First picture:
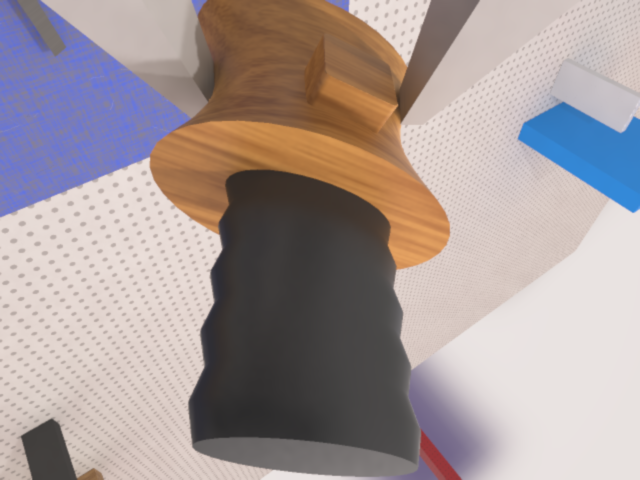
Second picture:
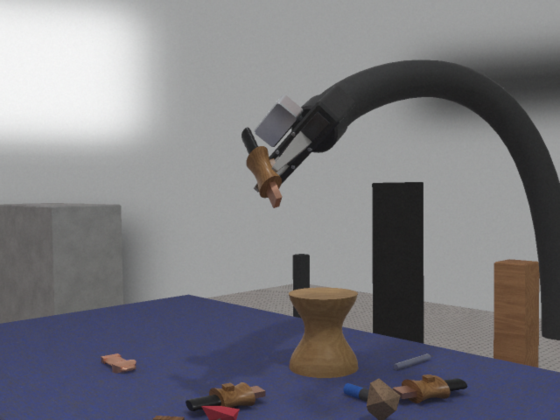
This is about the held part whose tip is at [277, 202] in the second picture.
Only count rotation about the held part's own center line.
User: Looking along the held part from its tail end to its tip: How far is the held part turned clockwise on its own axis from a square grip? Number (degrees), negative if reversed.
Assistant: 27

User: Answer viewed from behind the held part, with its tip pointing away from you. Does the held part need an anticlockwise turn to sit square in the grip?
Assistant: Yes

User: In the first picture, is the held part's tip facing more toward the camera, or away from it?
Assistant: Away
